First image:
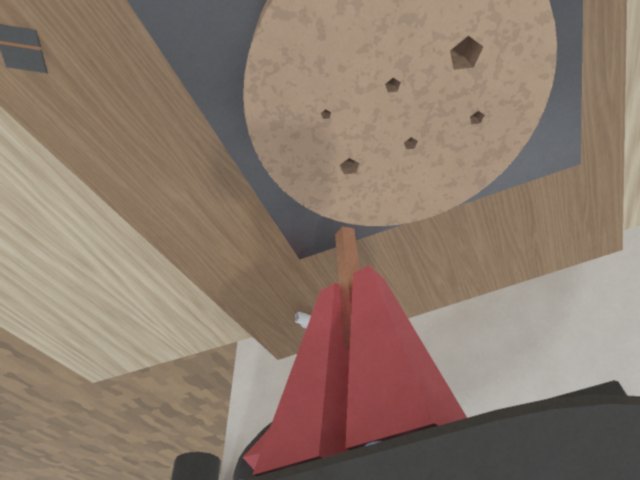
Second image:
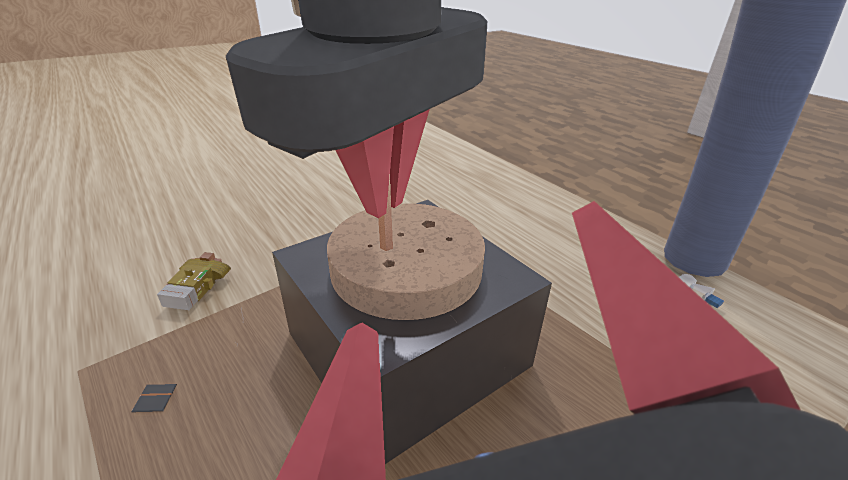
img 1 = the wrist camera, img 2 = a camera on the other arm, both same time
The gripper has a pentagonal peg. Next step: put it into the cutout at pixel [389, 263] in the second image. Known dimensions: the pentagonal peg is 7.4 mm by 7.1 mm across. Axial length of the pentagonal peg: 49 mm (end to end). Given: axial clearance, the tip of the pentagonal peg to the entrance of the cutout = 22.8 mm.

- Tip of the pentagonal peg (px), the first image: (345, 233)
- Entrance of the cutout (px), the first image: (349, 167)
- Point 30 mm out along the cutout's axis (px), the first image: (358, 215)
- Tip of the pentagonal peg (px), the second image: (386, 247)
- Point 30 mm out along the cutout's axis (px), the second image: (387, 223)
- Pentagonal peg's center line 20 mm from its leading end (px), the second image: (385, 217)
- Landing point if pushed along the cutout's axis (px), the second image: (387, 278)
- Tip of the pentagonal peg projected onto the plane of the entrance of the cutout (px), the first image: (340, 197)
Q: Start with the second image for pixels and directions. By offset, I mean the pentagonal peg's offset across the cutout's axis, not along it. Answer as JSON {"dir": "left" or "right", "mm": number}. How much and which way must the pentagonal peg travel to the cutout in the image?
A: {"dir": "right", "mm": 1.0}
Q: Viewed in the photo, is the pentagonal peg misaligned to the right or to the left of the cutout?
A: Left
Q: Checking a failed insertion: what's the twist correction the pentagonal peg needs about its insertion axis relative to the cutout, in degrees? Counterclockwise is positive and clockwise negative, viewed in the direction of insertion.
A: -16°
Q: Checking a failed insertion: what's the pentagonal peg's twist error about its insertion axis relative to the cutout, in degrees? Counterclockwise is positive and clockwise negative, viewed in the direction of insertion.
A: 16°
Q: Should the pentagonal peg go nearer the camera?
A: No
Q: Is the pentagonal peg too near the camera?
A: Yes
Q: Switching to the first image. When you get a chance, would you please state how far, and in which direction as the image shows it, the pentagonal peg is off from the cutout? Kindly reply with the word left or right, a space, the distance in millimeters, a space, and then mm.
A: left 5.3 mm
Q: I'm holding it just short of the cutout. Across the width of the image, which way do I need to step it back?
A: To the right.
